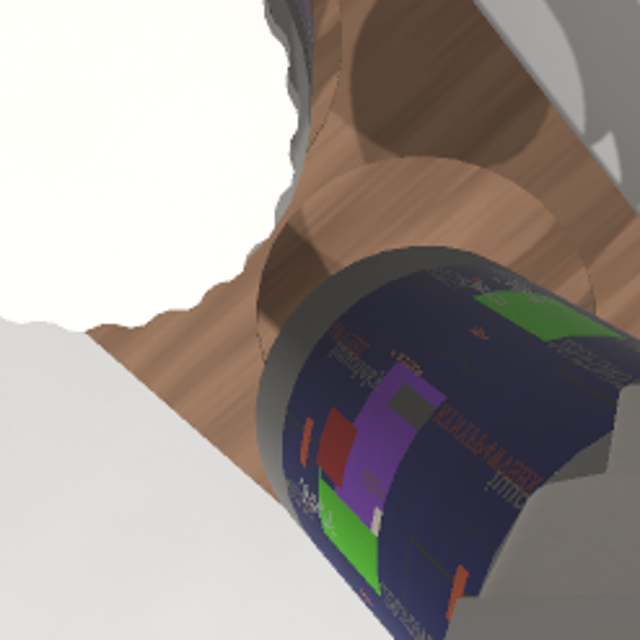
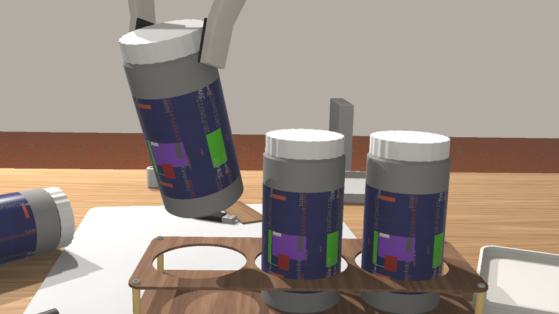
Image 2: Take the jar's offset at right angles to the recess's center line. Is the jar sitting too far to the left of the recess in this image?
No
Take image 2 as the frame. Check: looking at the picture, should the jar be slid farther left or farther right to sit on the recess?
Farther left
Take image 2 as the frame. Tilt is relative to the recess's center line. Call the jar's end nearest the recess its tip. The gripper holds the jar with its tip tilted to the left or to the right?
The tip is tilted to the right.
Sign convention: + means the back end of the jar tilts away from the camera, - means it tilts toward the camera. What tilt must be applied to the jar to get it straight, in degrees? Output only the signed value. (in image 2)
+13
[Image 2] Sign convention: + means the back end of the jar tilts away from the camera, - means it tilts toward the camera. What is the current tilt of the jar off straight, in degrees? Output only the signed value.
-13
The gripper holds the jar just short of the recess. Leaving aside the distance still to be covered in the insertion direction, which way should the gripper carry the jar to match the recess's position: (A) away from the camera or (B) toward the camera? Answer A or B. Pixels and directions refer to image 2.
B
